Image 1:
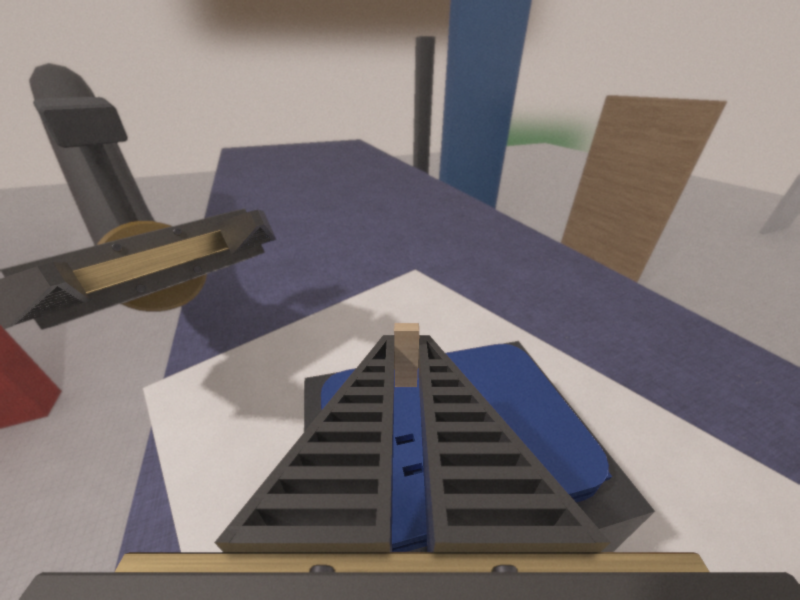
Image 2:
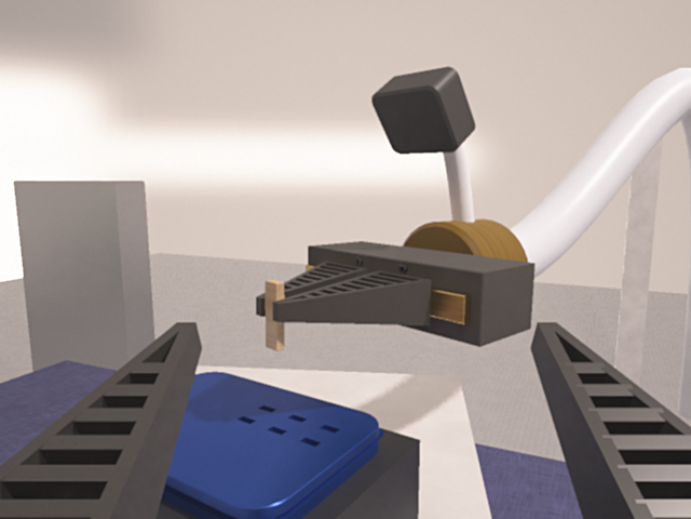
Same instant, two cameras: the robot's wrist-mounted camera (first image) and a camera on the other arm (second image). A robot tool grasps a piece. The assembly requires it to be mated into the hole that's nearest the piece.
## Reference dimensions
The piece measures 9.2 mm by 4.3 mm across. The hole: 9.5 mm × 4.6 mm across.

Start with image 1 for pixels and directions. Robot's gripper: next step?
Roll the piece 13 deg counterclockwise, as seen from its upper end. Then slide it straight in.
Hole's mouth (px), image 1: (405, 439)
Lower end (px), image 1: (405, 383)
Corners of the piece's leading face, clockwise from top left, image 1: (395, 379), (416, 379), (416, 387), (395, 387)
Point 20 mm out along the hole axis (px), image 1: (405, 414)
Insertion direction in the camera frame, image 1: [0.00, 0.82, 0.57]
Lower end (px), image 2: (275, 348)
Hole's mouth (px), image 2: (277, 430)
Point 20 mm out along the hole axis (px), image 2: (276, 391)
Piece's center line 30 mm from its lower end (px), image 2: (274, 286)
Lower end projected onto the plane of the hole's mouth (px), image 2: (277, 430)
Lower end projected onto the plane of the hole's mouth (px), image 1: (405, 439)
